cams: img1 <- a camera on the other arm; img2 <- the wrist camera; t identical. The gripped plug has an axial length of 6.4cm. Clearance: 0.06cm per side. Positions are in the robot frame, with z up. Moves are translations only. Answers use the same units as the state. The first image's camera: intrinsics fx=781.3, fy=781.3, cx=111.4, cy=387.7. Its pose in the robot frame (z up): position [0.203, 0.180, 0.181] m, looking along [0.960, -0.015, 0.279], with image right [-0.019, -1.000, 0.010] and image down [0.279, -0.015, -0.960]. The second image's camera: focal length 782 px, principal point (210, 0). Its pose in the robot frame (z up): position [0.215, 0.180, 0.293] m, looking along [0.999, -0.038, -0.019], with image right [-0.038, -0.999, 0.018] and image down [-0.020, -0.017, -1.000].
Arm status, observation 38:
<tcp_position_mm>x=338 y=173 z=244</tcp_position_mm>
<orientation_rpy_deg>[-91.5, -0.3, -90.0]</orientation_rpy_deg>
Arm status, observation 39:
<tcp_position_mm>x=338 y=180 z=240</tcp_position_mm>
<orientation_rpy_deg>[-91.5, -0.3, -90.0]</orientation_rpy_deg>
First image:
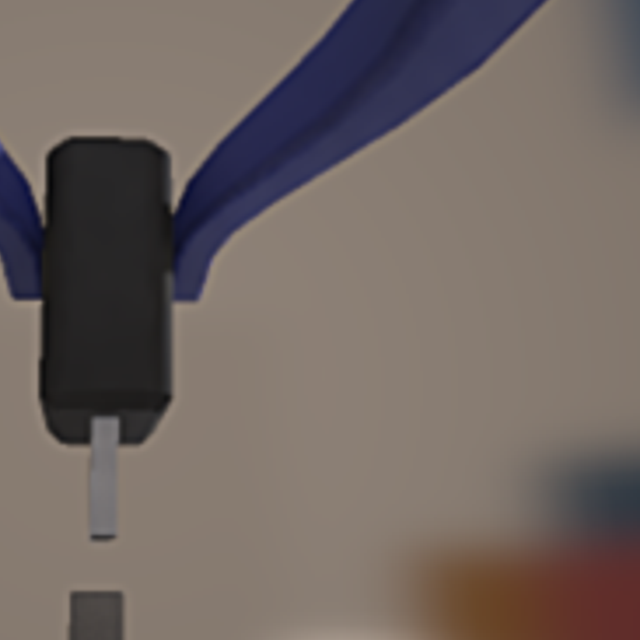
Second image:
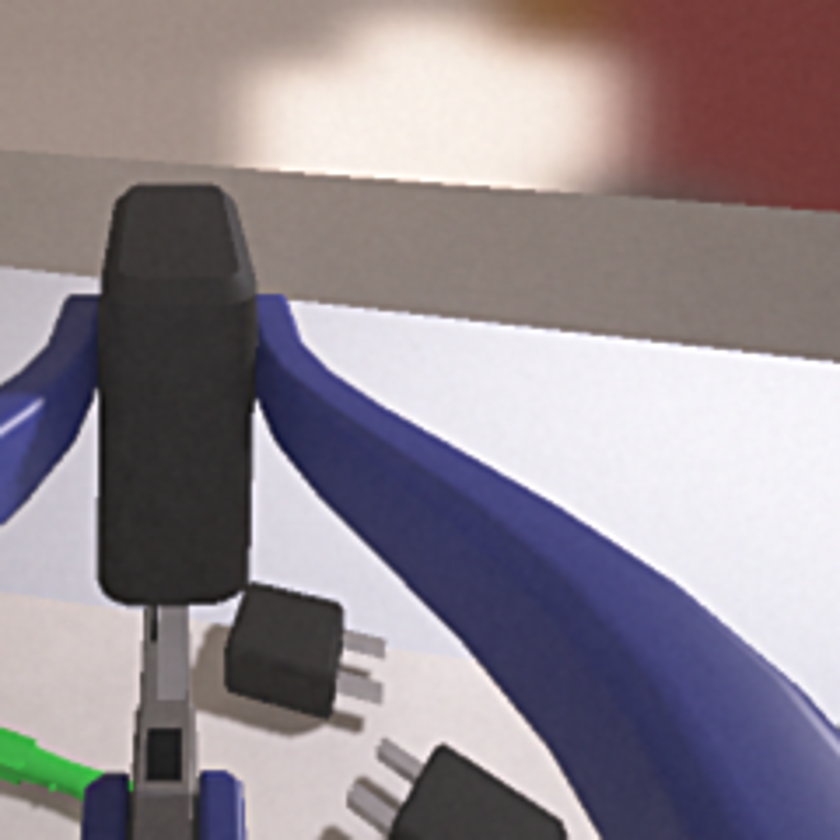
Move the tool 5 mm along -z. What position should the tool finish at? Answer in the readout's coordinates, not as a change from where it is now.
x=338 y=180 z=235
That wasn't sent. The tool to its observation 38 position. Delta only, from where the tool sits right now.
x=0 y=-7 z=4
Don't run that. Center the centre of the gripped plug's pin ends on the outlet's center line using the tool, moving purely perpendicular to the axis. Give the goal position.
x=335 y=181 z=240
